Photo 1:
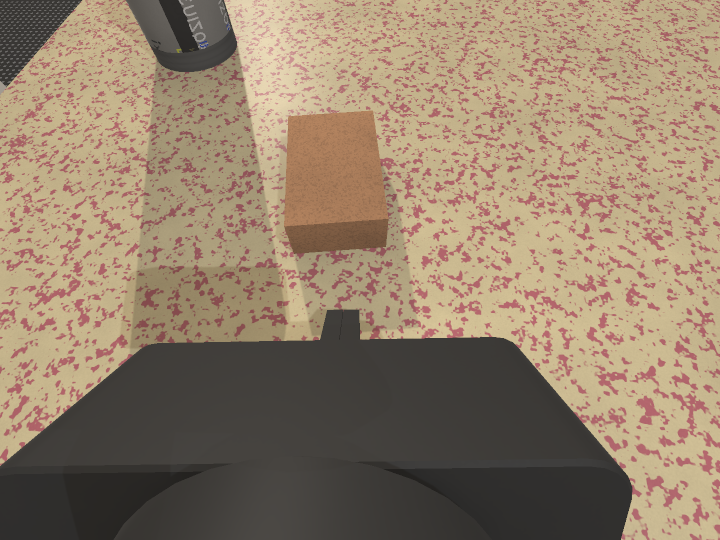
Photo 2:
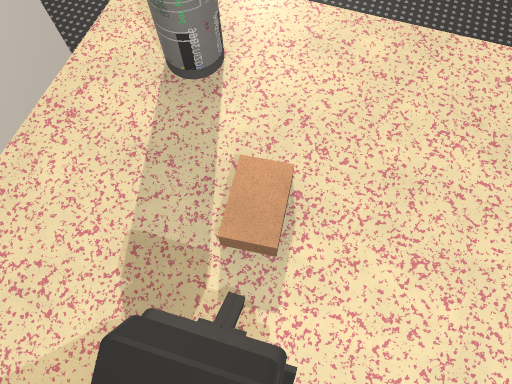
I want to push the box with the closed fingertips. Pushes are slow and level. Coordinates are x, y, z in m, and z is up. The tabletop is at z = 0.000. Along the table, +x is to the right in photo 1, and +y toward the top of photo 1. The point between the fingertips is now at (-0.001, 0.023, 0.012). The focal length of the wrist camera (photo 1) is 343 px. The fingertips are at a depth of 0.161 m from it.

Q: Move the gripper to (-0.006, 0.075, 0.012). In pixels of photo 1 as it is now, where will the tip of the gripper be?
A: (337, 227)

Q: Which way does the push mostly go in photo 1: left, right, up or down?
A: up

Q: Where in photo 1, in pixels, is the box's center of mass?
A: (335, 179)

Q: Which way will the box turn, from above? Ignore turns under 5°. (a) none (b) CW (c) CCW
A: a

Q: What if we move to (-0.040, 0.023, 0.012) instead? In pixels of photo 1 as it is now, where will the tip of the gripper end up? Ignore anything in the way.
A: (260, 318)

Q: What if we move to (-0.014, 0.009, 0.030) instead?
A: (308, 333)
